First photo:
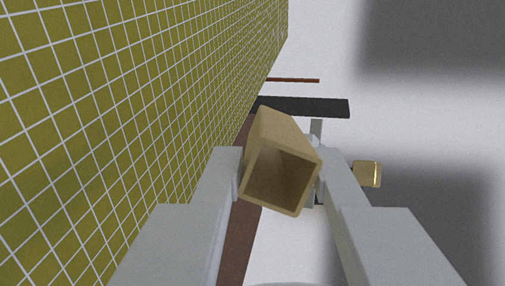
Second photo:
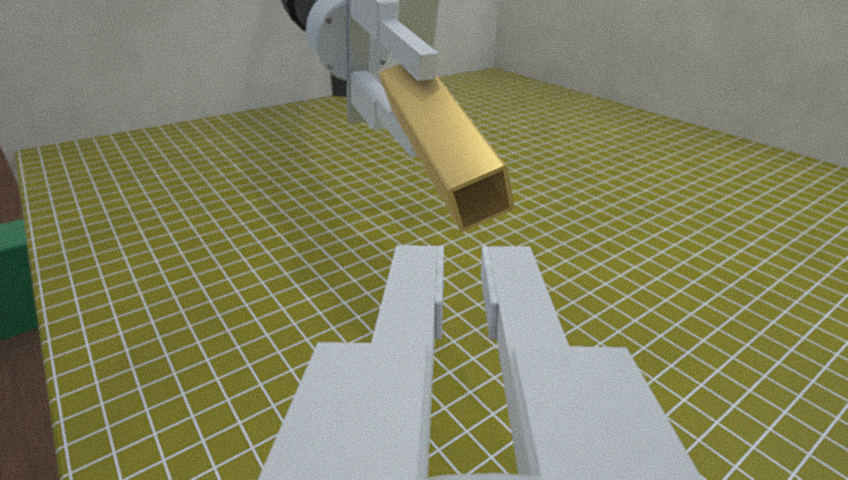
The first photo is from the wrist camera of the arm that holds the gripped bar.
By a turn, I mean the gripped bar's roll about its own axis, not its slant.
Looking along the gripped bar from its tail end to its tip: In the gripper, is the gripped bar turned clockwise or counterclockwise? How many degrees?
clockwise, 21.4°

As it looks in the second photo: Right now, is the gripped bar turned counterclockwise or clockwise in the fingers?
counterclockwise
